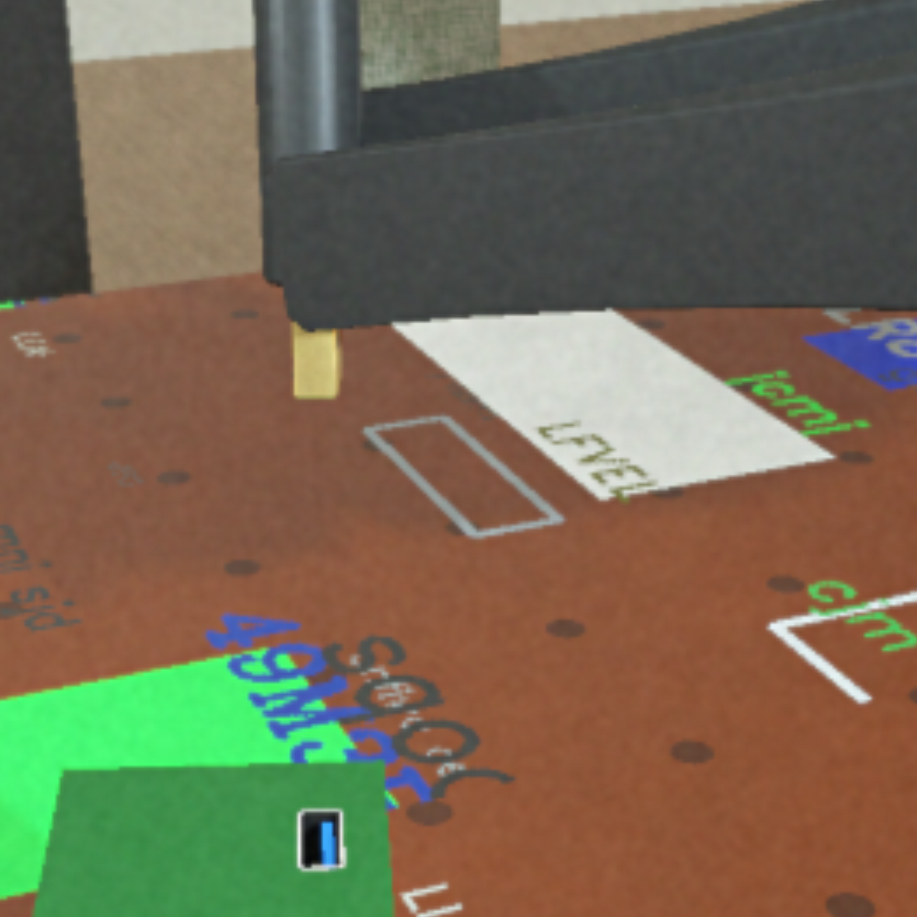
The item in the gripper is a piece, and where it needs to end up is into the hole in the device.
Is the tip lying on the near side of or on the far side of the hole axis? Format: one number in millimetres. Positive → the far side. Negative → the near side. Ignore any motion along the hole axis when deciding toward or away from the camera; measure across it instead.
+1
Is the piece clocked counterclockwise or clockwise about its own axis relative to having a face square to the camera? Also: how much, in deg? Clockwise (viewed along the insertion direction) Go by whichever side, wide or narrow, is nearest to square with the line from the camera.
4° clockwise
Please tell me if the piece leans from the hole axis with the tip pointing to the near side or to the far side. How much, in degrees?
10° to the near side
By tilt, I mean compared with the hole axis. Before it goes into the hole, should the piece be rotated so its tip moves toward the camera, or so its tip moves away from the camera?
It should be rotated so its tip moves away from the camera.
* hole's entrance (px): (320, 839)
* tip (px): (318, 387)
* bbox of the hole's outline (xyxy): [301, 811, 340, 867]
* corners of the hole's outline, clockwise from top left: (301, 812), (339, 811), (340, 866), (301, 867)
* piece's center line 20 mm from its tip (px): (313, 198)
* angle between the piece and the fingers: 84°
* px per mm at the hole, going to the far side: 4.5
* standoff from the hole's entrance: 59 mm
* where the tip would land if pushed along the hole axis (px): (332, 834)
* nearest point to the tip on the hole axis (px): (305, 391)
